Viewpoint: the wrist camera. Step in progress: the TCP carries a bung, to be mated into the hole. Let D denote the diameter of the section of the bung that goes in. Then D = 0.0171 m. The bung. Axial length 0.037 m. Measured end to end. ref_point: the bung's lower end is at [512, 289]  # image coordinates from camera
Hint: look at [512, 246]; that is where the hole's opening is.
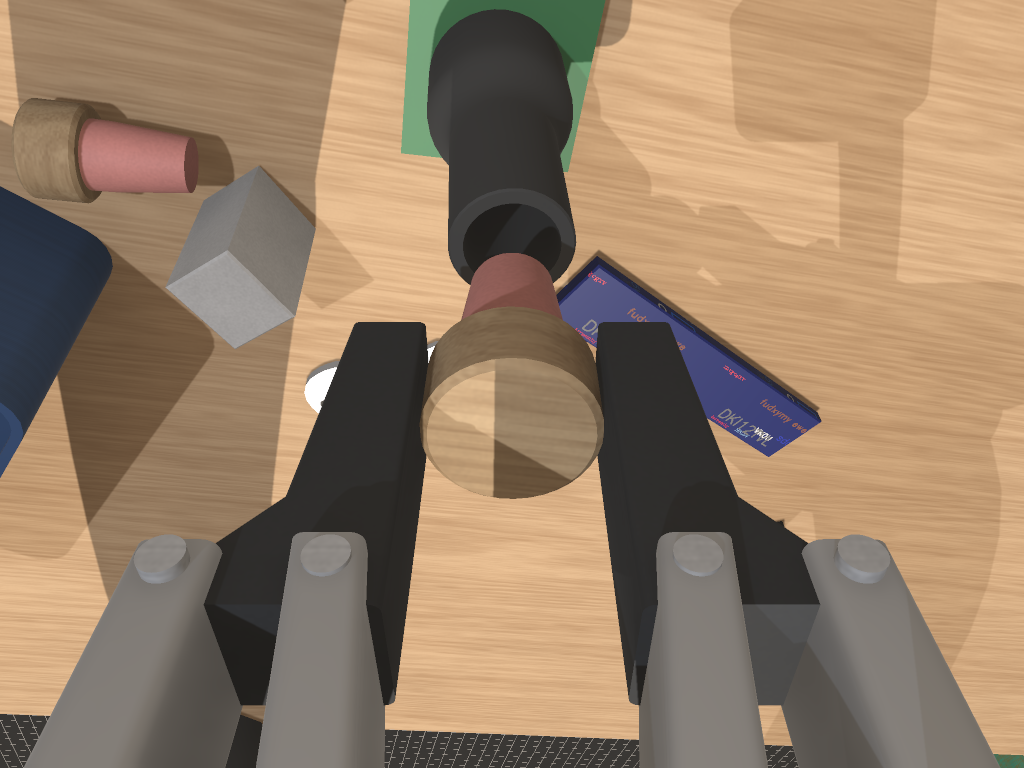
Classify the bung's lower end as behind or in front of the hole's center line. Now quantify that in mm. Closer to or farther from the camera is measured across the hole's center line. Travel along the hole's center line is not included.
In front, 2 mm

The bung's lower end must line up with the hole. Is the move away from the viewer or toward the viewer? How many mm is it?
Away, 2 mm

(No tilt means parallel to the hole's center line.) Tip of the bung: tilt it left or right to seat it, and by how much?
Left by 2°

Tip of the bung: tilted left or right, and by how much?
Right by 2°

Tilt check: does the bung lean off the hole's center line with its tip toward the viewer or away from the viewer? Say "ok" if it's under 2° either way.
Away

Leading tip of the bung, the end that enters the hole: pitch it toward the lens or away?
Toward the lens
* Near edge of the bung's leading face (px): [508, 252]
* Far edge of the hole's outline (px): [515, 286]
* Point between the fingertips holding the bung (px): [511, 370]
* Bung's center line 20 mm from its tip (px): [512, 359]
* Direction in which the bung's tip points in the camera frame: [0.00, -0.60, 0.80]
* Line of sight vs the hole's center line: 34°
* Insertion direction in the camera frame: [-0.05, -0.69, 0.73]

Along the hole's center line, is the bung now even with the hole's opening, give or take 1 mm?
No
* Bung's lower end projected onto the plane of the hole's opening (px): [507, 238]
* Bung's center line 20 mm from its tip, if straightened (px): [518, 371]
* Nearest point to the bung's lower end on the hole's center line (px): [516, 298]
